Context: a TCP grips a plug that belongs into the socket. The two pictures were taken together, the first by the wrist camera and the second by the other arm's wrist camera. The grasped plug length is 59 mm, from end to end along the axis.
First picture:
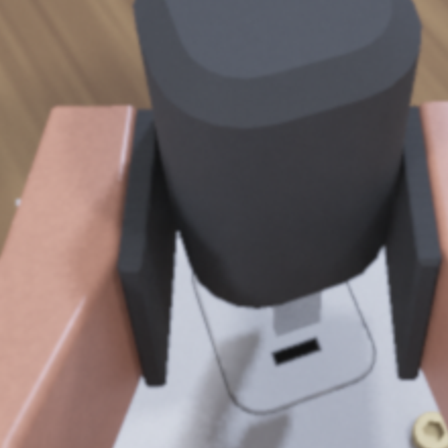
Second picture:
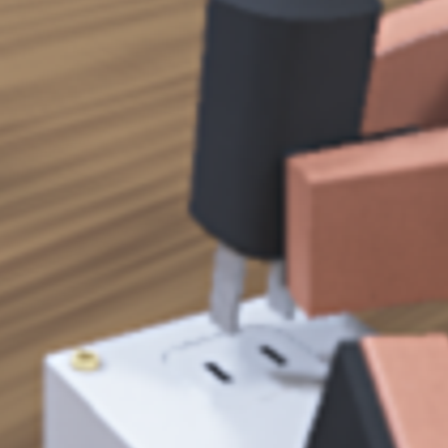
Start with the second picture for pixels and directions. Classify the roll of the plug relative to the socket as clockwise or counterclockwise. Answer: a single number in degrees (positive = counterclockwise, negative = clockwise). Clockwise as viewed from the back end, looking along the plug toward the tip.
0
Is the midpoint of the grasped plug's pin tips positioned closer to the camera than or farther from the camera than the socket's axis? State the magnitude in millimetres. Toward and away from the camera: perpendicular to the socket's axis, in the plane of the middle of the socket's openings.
Closer, 0.1 mm
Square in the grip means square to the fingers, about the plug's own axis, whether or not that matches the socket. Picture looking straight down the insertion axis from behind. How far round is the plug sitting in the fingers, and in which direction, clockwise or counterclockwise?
19° counterclockwise
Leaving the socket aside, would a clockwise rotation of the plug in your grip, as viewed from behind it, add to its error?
No
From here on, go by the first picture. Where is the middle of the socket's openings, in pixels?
(281, 313)
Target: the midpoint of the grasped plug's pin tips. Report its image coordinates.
(281, 285)
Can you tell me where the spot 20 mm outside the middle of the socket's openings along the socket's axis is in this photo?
(280, 250)
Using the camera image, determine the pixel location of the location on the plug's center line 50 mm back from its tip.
(277, 60)
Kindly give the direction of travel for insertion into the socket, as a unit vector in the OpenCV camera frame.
[-0.03, 0.56, 0.83]
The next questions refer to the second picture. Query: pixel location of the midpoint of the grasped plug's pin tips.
(251, 321)
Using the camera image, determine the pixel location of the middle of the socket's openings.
(246, 364)
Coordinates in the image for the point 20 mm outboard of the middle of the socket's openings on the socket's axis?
(259, 267)
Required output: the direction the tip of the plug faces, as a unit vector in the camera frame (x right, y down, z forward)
[-0.01, 0.83, 0.55]
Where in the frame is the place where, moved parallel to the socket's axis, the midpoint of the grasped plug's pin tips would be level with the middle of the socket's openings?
(245, 364)
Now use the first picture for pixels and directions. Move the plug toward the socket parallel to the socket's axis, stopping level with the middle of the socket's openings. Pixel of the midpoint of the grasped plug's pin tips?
(281, 312)
